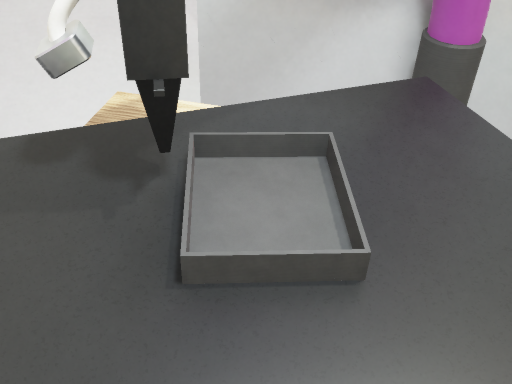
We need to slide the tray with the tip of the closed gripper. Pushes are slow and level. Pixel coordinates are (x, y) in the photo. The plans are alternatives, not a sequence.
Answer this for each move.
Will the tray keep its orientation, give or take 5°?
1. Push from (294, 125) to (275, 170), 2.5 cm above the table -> Yes.
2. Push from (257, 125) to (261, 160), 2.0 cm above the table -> Yes.
